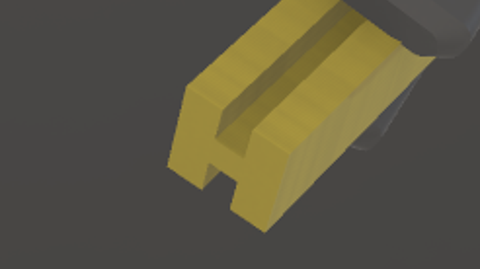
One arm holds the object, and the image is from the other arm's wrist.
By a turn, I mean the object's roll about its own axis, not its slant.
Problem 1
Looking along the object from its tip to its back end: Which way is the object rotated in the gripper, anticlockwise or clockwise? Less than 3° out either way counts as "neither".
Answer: Anticlockwise
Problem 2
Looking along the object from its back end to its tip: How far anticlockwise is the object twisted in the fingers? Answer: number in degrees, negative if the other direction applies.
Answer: -15.6
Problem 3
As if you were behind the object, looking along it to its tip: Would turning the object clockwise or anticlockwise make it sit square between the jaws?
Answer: Anticlockwise
